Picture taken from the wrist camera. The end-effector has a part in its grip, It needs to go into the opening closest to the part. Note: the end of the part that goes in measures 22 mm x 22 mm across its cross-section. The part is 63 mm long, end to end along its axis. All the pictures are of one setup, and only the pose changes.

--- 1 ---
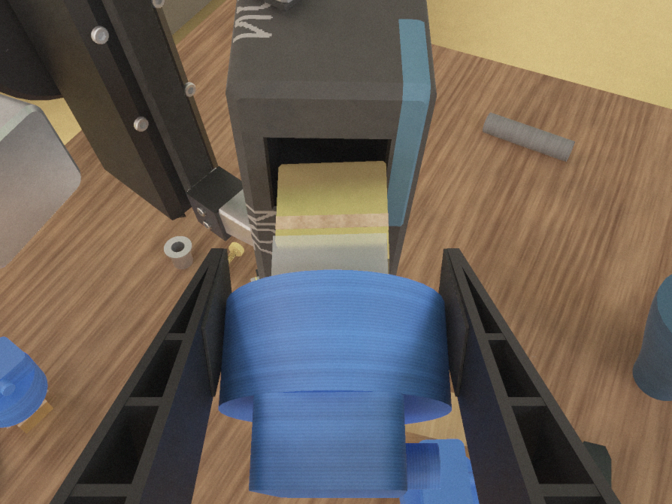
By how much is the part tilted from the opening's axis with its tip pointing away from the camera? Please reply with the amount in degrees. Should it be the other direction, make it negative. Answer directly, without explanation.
-7
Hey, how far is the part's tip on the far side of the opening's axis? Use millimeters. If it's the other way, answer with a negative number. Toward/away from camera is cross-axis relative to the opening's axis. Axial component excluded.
+0.2
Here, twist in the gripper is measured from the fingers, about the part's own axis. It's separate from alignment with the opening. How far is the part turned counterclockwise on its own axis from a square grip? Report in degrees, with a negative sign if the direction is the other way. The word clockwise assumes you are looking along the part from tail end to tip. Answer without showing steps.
+4
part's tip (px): [335, 187]

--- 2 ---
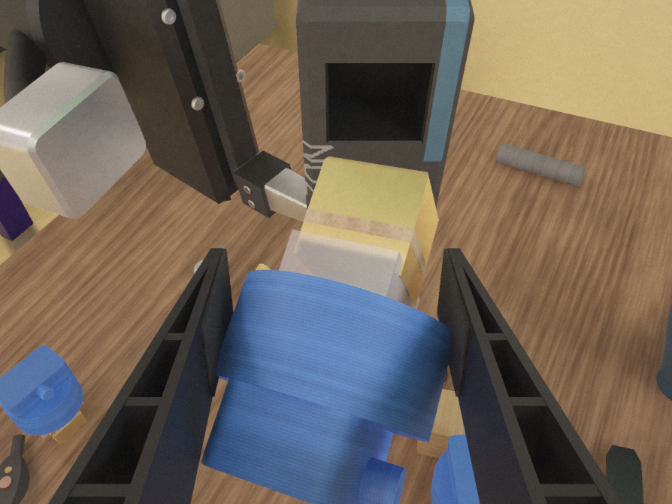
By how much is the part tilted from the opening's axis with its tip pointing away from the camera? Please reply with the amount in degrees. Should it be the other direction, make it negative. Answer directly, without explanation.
-18
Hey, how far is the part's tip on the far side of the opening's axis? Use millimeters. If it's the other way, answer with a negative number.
-6.0
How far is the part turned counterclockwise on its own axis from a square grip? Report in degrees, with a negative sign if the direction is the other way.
+15
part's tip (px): [385, 186]

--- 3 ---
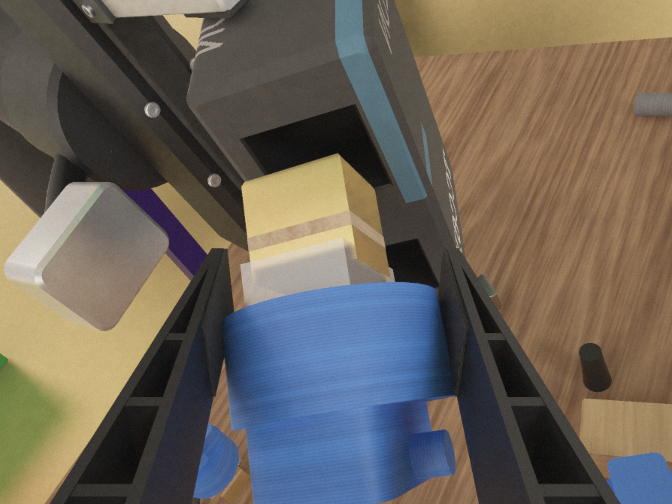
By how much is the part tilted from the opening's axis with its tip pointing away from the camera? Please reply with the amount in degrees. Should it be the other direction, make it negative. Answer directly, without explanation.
-20
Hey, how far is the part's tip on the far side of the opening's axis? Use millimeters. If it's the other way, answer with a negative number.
+0.1
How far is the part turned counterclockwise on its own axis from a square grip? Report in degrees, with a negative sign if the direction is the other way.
+22
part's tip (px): [310, 183]

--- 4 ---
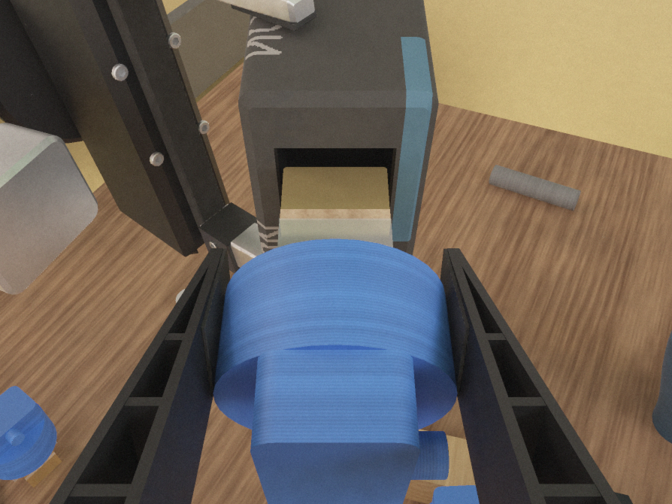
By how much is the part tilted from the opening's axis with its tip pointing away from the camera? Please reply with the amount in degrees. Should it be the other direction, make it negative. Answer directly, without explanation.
0
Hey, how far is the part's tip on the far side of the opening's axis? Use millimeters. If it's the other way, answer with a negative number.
0.0
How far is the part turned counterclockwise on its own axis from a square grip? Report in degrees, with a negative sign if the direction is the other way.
0
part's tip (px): [335, 199]
